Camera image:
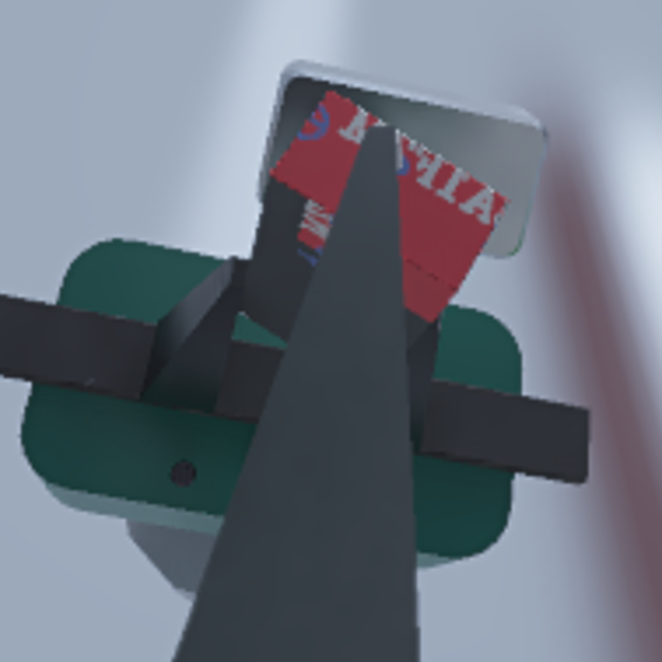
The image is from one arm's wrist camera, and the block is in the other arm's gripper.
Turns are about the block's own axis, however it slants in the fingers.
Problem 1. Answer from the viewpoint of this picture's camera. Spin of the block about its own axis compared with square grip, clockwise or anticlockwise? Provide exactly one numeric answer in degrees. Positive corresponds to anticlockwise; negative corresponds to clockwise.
-21.9
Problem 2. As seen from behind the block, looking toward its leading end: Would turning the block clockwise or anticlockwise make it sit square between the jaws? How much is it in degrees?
clockwise, 21.9 degrees
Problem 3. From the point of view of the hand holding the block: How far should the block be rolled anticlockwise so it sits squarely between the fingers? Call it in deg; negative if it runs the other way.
-21.9
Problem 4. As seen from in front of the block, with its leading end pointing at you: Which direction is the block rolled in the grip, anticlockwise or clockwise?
clockwise
